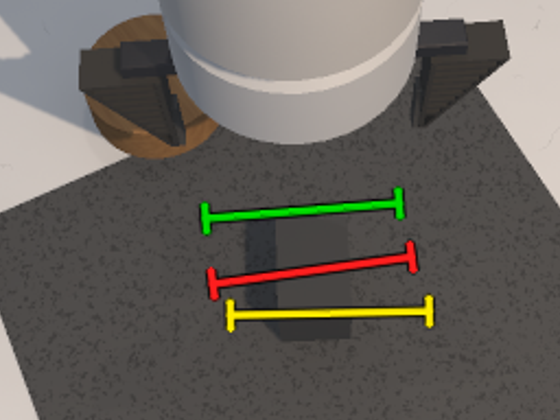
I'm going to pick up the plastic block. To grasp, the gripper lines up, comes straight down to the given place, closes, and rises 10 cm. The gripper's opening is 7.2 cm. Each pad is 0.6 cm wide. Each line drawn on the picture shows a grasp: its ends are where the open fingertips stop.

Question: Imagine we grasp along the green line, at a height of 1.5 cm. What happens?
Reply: The fingers miss it, and close on air.
